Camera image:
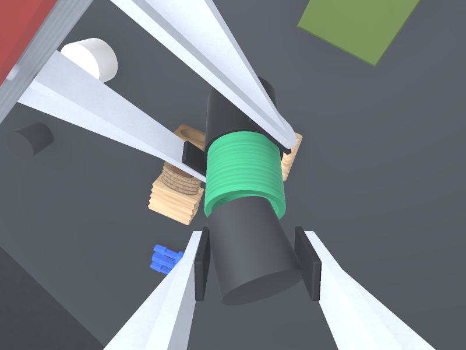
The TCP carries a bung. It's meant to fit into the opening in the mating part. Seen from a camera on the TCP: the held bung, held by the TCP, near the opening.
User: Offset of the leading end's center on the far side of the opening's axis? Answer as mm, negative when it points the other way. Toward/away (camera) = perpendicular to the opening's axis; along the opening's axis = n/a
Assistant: -8

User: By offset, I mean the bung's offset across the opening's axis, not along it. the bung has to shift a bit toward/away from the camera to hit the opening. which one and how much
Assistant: away, 8 mm

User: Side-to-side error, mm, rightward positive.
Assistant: -2 mm

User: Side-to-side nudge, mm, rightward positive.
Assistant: 2 mm

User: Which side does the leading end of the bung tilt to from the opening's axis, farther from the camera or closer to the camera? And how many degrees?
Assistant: closer, 1°

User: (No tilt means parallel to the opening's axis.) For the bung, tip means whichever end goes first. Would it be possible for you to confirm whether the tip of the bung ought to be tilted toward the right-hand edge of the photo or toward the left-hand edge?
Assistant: It ought to be tilted toward the right-hand edge.

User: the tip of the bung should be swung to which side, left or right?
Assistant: right

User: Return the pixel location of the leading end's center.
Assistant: (239,215)

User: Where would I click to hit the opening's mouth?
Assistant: (244,211)

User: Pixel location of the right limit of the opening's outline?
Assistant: (278,211)

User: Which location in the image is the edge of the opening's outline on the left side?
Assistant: (211,212)

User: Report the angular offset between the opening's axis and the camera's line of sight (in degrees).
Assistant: 61°

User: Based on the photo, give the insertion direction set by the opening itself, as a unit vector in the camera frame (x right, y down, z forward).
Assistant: [0.00, -0.81, 0.59]

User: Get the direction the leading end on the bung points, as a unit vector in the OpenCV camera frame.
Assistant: [-0.28, -0.78, 0.56]

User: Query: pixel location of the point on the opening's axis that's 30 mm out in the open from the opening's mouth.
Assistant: (246,293)

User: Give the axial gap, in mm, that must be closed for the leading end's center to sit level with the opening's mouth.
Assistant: 6 mm

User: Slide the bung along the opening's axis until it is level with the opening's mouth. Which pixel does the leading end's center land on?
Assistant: (238,201)
